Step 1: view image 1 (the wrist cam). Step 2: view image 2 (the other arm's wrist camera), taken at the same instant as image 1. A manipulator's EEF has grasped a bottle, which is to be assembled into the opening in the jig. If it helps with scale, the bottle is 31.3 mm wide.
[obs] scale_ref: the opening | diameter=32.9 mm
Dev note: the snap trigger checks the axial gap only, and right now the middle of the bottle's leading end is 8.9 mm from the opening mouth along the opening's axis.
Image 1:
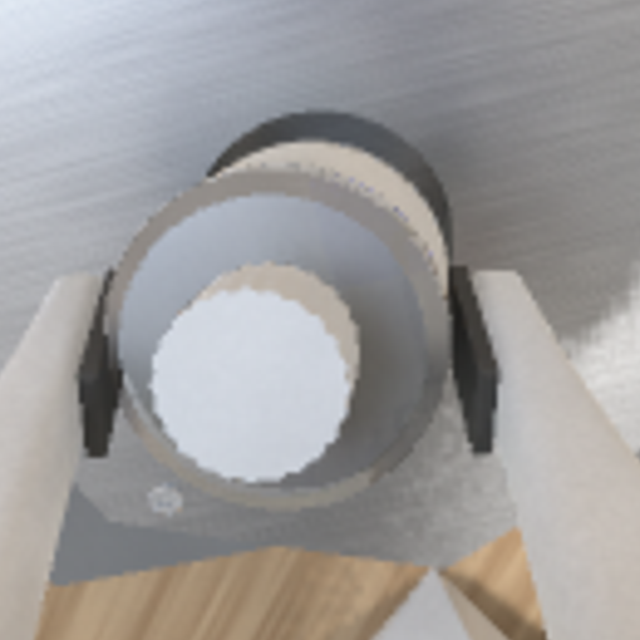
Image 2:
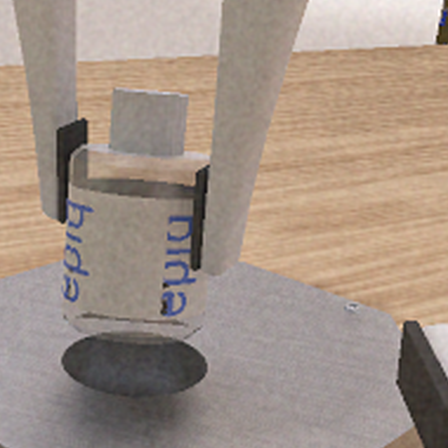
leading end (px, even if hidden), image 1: x=314, y=272
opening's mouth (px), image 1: x=321, y=240
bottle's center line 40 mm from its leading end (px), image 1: x=266, y=356
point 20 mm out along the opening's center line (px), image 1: x=316, y=297
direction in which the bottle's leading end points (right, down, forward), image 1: [0.15, -0.23, 0.96]
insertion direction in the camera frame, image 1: [0.07, -0.38, 0.92]
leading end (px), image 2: x=132, y=326
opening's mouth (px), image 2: x=134, y=361
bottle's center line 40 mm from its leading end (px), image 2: x=147, y=140
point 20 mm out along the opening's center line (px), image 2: x=139, y=278
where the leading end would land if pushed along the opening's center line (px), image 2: x=130, y=362
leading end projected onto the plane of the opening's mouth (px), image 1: x=316, y=248

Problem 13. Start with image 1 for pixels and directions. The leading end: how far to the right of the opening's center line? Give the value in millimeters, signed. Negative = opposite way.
-0.5

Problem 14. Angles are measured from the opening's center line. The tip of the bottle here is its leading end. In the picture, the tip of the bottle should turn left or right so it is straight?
left

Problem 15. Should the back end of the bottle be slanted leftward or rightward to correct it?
It should be slanted rightward.

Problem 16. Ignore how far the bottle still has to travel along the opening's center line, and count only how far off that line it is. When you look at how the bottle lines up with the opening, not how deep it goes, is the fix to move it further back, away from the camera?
No

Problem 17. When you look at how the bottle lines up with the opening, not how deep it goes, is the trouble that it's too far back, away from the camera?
Yes

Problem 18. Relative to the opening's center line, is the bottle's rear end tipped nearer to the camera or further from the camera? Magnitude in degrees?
nearer, 9 degrees

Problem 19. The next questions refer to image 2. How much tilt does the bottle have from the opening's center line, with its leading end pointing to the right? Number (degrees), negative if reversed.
-1

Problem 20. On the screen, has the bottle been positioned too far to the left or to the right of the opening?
It has been positioned too far to the left.

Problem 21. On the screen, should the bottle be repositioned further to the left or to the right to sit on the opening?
It should be repositioned further to the right.

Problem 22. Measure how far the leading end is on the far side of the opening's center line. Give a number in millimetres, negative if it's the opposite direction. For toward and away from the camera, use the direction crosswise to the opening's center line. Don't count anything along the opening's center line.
-0.6
